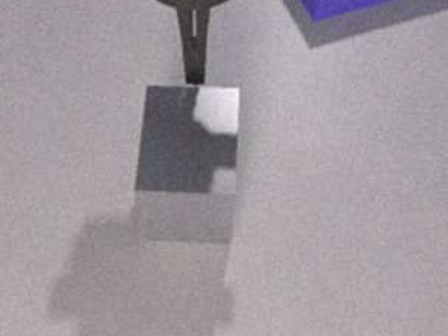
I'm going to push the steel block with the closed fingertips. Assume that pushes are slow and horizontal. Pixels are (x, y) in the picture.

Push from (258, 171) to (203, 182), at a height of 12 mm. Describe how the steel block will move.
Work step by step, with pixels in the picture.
In the picture, it goes mostly left.
The center of mass is at (190, 167). Projected to the push's height, it's at (191, 184).
The push's line passes through the center of mass.
Pushing left, through the center of mass, slides it with almost no turn.
Answer: It slides along with almost no turn.
